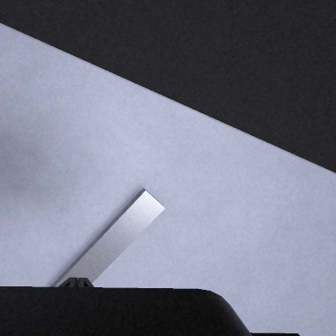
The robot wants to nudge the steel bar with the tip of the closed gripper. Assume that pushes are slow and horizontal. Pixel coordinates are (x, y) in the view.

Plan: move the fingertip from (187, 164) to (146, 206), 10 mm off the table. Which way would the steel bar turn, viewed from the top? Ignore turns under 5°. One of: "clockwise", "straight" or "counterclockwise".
straight
